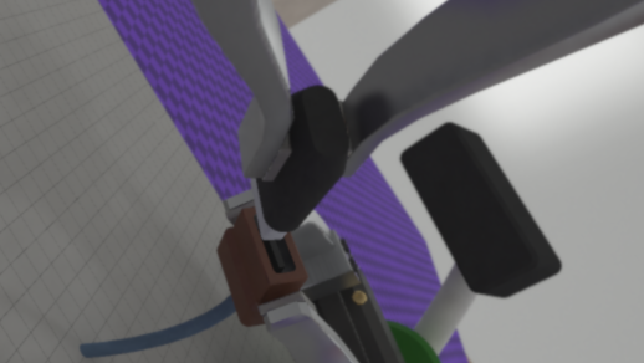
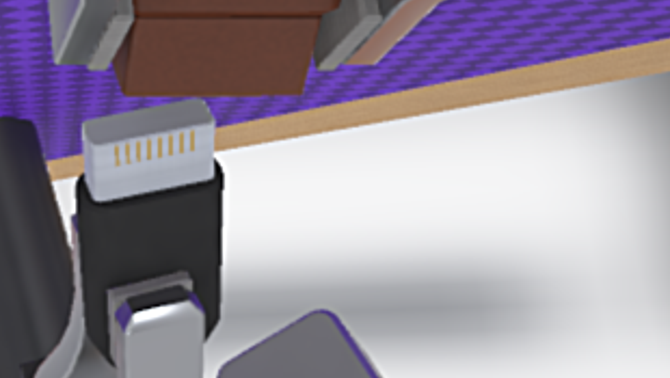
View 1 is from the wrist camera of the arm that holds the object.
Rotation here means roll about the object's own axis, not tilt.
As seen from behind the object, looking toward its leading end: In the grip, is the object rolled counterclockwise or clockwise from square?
Counterclockwise
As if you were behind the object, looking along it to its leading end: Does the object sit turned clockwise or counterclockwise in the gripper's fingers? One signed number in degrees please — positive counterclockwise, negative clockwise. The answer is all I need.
3.4
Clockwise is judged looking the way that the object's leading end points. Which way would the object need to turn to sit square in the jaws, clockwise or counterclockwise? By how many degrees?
3.4° clockwise
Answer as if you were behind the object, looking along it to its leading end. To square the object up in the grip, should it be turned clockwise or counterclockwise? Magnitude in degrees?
3.4° clockwise
